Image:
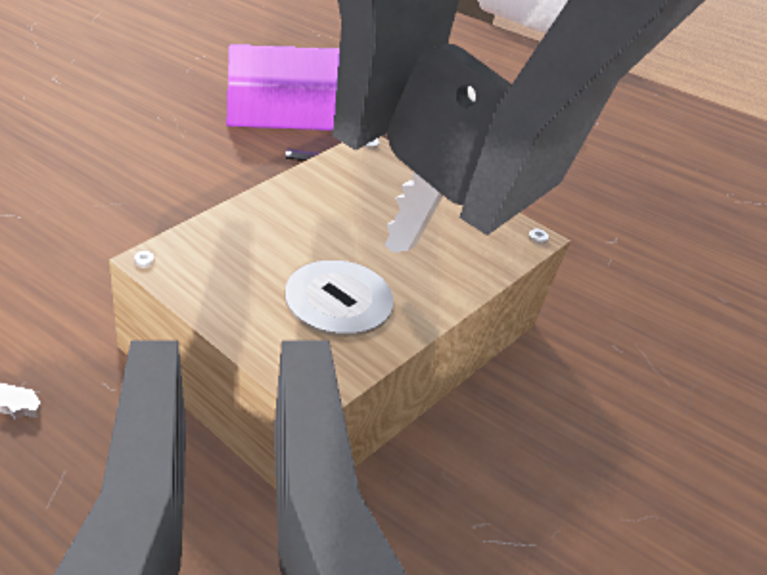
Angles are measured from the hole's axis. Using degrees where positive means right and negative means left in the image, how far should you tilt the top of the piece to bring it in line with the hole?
-11°
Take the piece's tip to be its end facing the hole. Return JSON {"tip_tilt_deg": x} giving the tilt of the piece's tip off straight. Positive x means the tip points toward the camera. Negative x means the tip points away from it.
{"tip_tilt_deg": -3}
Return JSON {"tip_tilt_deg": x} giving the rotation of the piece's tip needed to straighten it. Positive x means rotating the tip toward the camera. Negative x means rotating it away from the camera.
{"tip_tilt_deg": 3}
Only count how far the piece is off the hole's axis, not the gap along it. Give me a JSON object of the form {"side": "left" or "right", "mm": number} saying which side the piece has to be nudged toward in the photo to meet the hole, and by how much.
{"side": "left", "mm": 9.1}
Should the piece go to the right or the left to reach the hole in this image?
The left
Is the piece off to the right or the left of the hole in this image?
The right
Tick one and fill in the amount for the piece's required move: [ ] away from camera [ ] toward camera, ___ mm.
Toward camera, 11.9 mm
